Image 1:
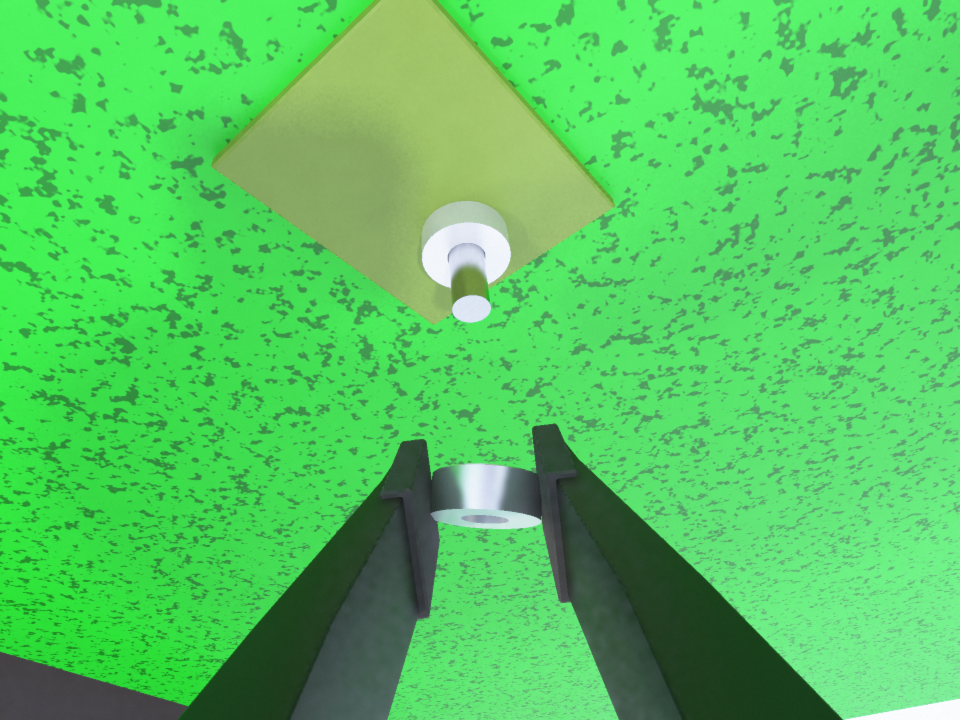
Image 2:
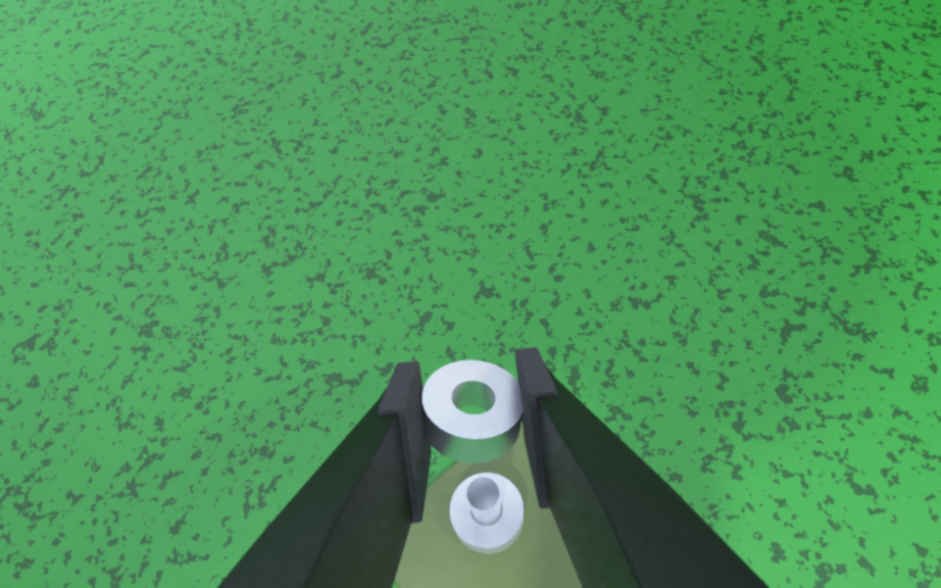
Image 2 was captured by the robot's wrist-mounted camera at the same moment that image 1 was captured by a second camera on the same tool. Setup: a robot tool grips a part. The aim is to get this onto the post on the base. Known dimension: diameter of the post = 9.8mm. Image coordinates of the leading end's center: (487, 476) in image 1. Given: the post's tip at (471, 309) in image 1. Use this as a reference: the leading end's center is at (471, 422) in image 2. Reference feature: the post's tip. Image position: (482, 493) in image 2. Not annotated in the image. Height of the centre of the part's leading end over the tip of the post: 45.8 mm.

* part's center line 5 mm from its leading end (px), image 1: (486, 499)
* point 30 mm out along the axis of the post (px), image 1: (481, 404)
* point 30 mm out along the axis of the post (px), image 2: (476, 462)
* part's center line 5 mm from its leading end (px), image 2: (472, 408)
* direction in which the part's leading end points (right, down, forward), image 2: [-0.06, 0.76, 0.64]
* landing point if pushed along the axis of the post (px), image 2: (482, 477)
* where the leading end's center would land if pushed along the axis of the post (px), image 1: (472, 322)
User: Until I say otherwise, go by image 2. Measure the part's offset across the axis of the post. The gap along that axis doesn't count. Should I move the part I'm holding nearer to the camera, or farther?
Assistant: I should move it nearer.
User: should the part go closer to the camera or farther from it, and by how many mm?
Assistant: closer to the camera, 4.8 mm
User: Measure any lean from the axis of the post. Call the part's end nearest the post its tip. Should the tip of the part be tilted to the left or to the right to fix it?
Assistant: The tip should be tilted to the right.
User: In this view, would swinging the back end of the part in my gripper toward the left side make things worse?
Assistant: No
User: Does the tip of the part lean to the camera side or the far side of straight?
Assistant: It leans to the camera side, by 16°.
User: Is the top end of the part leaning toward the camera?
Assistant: No
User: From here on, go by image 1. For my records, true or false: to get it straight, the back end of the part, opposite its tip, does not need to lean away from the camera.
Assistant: True
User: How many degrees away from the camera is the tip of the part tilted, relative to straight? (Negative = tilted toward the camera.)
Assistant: -18°
